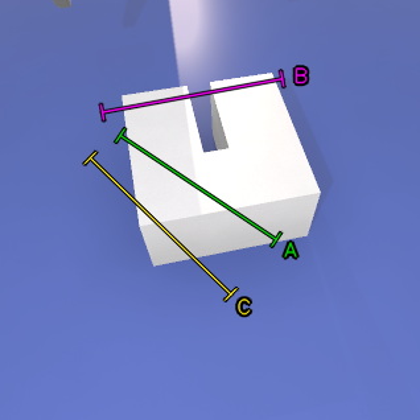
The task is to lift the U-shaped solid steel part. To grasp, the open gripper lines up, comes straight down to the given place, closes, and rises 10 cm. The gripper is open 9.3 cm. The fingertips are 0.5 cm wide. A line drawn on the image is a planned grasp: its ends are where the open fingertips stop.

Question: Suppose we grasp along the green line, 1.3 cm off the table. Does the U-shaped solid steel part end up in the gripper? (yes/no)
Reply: no
